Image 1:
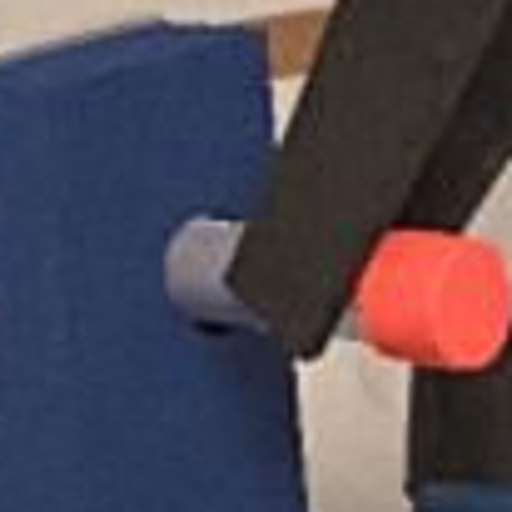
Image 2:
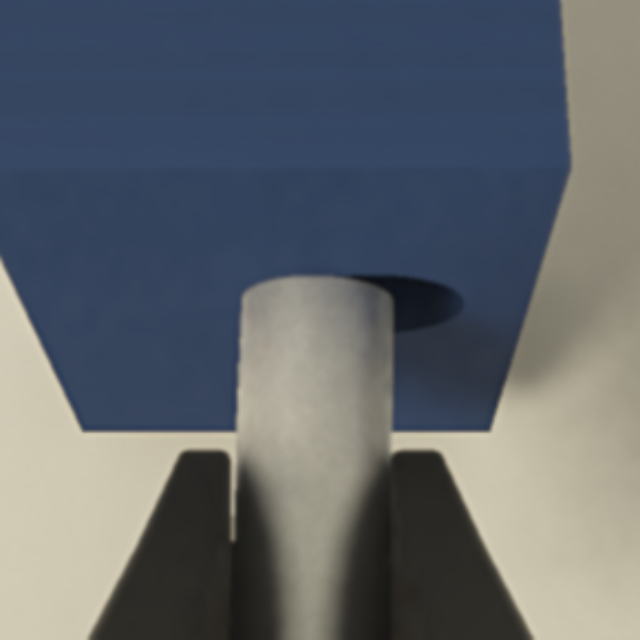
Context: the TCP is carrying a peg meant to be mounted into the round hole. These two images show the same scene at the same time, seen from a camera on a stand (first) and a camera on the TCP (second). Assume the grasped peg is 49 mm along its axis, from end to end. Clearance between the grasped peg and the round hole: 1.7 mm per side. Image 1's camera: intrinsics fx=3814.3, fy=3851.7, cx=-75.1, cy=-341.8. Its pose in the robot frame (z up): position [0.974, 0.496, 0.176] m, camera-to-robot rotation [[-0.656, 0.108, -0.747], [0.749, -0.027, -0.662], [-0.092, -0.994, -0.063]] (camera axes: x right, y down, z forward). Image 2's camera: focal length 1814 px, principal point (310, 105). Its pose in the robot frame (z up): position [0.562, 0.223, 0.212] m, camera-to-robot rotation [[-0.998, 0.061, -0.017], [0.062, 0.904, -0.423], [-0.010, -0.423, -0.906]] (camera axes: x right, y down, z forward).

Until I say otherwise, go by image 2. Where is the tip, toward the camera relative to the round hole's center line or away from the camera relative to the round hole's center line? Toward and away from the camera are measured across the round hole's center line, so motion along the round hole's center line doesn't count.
toward

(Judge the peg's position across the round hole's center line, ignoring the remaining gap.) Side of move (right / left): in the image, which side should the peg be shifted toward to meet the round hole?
Right

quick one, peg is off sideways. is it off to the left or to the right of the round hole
to the left
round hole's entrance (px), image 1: (221, 274)
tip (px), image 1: (198, 268)
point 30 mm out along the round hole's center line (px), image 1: (390, 295)
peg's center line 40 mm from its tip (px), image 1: (422, 297)
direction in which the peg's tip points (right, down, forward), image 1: [-0.69, 0.02, 0.72]
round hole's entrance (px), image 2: (371, 305)
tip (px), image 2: (317, 301)
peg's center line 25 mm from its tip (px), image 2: (310, 581)
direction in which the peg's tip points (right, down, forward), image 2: [0.03, -0.91, 0.42]
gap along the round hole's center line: 0.3 mm
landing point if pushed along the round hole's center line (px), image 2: (317, 298)
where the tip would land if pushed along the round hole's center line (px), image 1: (197, 268)
